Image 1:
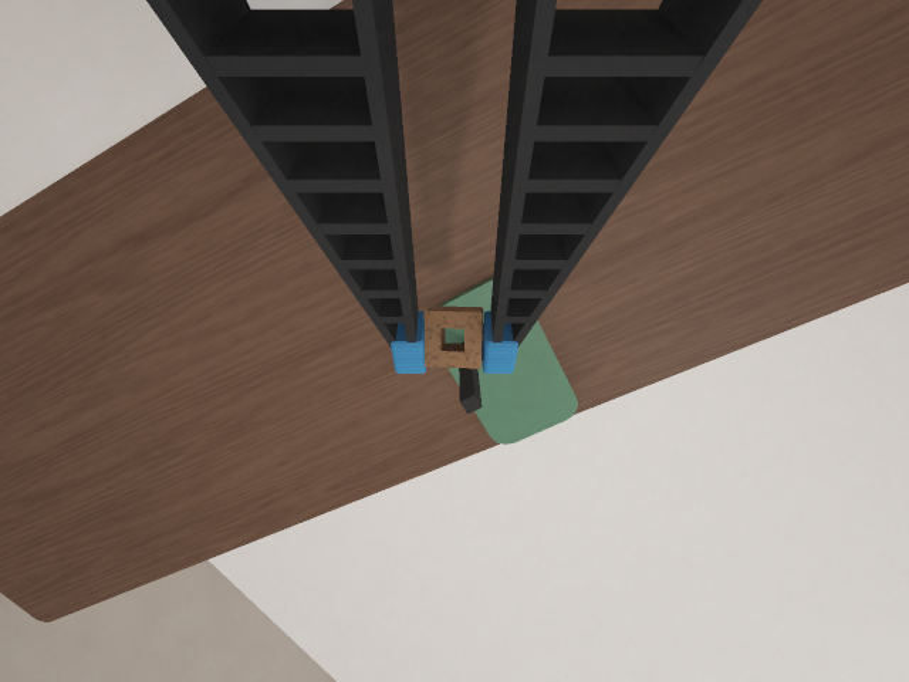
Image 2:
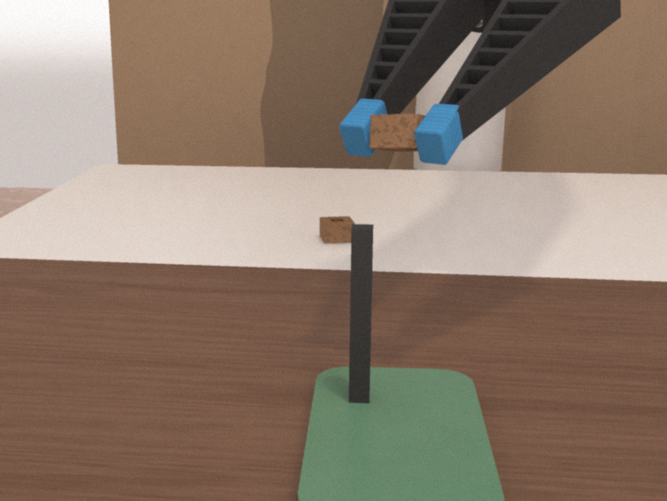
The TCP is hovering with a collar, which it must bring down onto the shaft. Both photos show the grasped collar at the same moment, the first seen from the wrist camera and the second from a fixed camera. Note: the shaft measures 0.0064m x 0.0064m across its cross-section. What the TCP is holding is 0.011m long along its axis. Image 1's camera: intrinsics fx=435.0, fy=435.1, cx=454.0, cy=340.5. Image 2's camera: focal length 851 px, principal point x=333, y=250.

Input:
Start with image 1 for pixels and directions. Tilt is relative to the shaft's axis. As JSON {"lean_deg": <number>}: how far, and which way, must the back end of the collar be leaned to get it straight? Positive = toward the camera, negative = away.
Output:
{"lean_deg": -11}

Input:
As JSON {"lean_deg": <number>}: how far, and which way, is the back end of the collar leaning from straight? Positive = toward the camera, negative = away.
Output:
{"lean_deg": 11}
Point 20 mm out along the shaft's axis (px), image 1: x=473, y=435
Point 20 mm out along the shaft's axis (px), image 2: x=363, y=158

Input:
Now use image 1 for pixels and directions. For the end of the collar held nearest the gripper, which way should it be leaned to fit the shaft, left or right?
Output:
right

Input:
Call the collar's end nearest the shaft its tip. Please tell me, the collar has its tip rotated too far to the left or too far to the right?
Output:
Too far to the right.
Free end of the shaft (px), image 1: x=471, y=404
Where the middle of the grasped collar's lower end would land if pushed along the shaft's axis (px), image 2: x=401, y=201

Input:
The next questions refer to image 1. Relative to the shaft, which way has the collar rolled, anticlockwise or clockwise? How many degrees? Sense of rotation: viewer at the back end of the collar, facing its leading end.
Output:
Clockwise, 29 deg

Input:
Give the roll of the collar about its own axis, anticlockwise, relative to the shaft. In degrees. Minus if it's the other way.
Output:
-29
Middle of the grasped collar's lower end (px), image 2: x=403, y=149
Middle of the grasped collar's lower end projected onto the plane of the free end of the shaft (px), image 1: x=455, y=314
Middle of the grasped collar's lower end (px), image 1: x=456, y=332
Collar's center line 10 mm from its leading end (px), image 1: x=453, y=339
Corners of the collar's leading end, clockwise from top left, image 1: x=429, y=305, x=483, y=306, x=482, y=359, x=429, y=357
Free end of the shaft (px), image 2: x=362, y=226

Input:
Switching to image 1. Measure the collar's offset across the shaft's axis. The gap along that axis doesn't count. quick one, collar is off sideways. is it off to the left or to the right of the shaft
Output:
to the left

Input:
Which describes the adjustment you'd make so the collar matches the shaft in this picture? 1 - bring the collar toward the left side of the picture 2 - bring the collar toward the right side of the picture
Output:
2
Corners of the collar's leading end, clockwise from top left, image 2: x=368, y=148, x=415, y=148, x=437, y=151, x=392, y=151

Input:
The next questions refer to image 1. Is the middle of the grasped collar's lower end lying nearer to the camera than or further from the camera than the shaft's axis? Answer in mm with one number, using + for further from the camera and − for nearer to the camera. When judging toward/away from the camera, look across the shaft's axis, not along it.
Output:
-37
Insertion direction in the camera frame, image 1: [0.00, -0.40, 0.92]

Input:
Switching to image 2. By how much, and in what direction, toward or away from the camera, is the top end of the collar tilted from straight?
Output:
12° away from the camera

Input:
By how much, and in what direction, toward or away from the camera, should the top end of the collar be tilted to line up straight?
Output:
12° toward the camera
